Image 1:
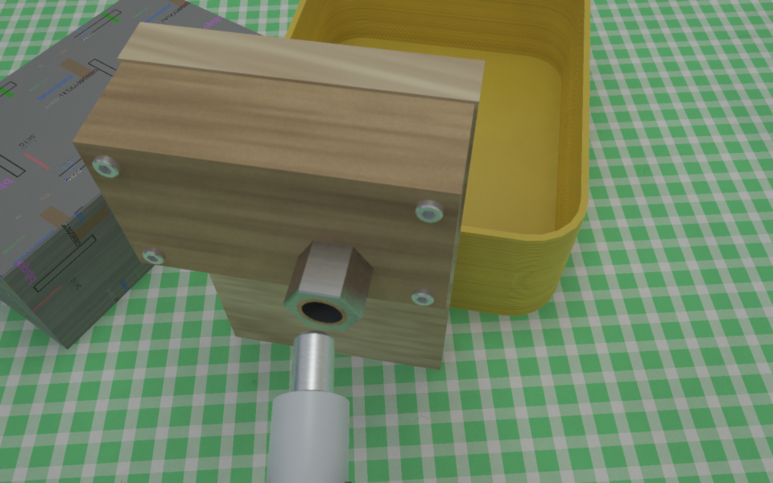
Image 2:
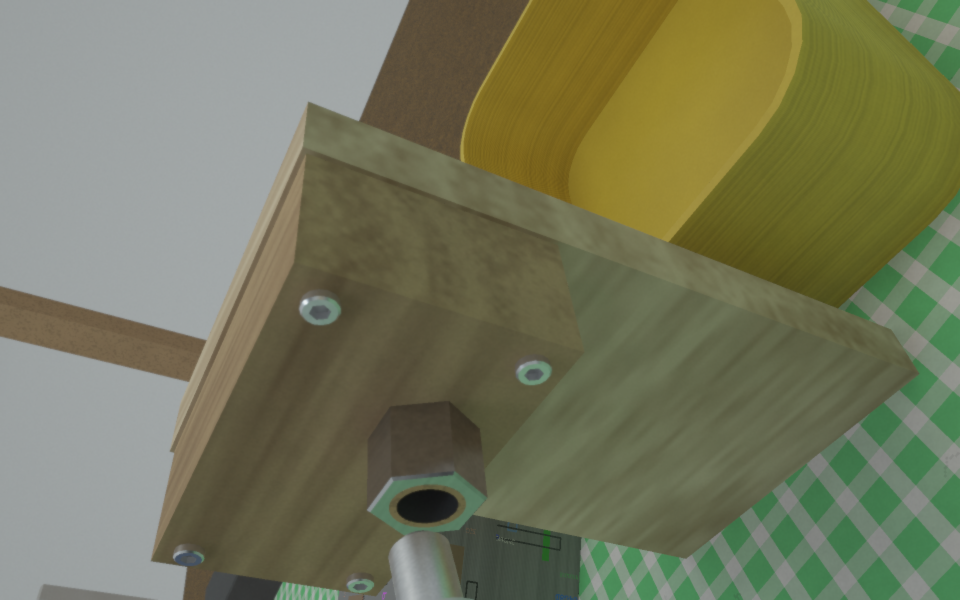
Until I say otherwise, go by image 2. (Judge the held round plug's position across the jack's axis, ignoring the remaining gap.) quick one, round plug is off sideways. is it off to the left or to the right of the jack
to the left
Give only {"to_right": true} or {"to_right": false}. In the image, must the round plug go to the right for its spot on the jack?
{"to_right": true}
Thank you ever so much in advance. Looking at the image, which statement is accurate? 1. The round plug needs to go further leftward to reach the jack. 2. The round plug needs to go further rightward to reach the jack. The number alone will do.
2
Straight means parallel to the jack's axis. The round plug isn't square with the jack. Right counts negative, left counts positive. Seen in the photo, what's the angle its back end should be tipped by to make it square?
8°
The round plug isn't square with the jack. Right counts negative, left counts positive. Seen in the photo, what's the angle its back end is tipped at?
-8°
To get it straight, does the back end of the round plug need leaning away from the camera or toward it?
Away from the camera
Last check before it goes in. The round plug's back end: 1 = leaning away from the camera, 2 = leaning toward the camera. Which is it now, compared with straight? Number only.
2
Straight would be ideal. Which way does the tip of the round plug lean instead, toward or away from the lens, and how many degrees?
Away from the lens, 8°
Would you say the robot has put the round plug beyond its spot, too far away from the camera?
No
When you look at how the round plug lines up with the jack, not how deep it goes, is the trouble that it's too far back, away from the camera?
No
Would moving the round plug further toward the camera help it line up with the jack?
No
